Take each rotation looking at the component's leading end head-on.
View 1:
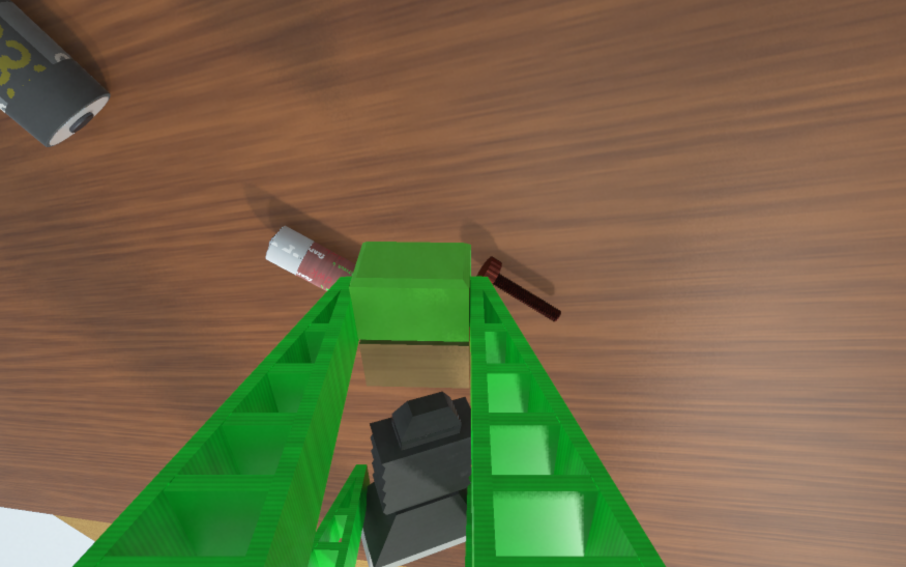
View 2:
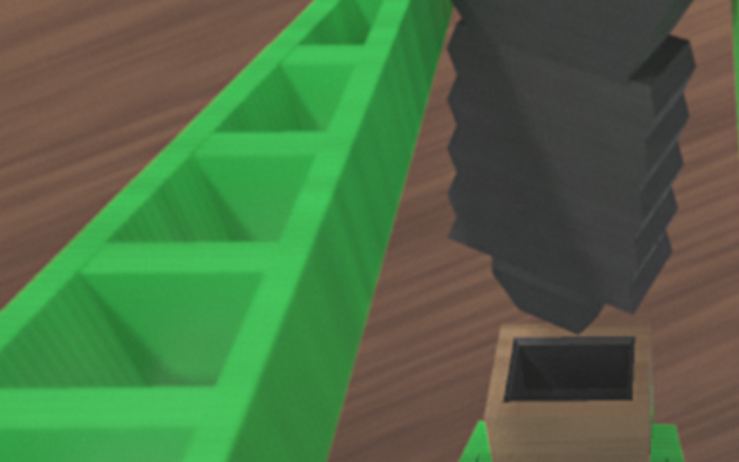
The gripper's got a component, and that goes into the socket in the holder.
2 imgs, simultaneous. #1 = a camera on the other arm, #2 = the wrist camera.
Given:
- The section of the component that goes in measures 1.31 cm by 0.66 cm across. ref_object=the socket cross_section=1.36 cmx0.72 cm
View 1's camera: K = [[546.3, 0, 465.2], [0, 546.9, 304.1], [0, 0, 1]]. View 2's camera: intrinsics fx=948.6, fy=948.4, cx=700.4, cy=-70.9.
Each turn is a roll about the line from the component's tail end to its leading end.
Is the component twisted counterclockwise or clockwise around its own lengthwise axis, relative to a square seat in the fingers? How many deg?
23.3° counterclockwise
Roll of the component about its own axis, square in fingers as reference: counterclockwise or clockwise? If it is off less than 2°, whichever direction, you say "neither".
counterclockwise
